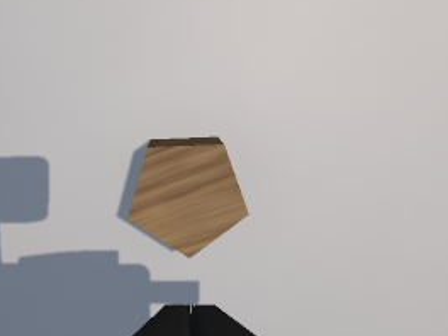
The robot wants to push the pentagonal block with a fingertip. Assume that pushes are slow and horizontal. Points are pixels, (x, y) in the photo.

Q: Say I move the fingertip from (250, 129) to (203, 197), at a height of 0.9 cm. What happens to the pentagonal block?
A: It slides, and turns clockwise by about 20° (seen from above).

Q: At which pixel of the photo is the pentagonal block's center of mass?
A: (186, 190)
